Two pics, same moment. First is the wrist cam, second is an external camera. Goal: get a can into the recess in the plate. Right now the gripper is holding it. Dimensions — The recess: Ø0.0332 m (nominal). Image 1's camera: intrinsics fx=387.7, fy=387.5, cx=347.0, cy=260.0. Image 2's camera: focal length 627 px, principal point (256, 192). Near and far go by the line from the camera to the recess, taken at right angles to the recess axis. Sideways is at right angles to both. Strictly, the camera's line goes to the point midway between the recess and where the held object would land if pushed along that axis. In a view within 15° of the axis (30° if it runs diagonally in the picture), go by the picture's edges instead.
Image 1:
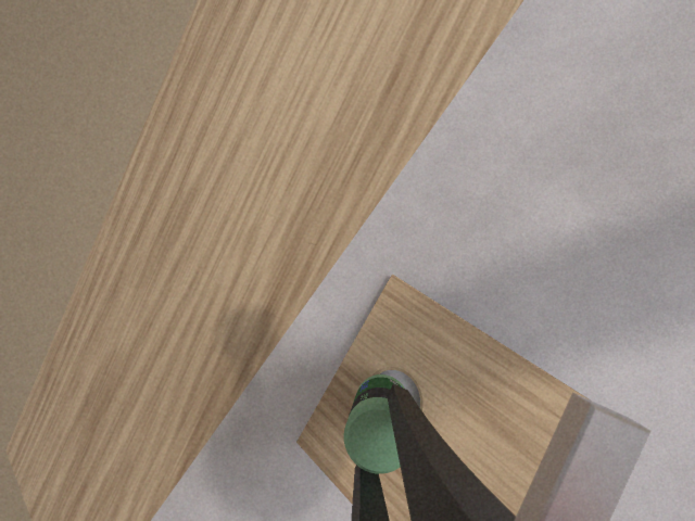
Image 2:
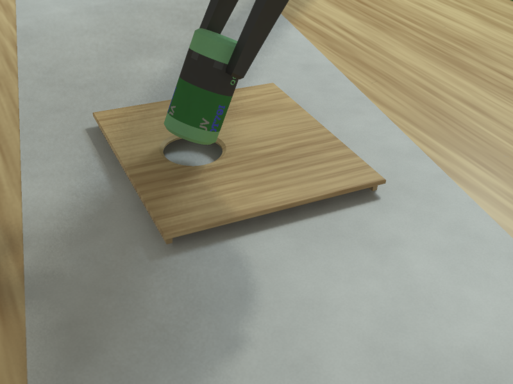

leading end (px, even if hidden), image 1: (382, 400)
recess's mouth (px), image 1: (392, 399)
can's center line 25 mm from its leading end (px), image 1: (380, 415)
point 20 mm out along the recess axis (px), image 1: (377, 404)
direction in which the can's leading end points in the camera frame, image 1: [0.12, 0.05, 0.99]
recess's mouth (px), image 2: (192, 148)
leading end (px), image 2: (189, 135)
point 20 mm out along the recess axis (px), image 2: (192, 116)
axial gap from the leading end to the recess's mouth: 9.3 mm
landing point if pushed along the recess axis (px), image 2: (189, 149)
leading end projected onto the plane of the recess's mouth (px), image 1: (388, 397)
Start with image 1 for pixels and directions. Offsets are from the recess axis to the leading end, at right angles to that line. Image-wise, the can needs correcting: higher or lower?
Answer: Lower
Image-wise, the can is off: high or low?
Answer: High
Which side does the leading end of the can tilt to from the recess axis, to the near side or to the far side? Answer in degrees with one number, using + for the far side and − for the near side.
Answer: 20
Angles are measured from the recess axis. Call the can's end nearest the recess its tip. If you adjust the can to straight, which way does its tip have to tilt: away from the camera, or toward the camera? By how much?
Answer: Toward the camera, 20 degrees
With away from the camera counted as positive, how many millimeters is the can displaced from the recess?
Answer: 2.1 mm
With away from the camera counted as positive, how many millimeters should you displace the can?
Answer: -2.1 mm
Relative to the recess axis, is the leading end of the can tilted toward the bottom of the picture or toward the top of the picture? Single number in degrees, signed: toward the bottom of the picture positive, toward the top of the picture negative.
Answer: -15
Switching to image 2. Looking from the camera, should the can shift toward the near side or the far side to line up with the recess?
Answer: Far side
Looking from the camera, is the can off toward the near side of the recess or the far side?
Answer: Near side
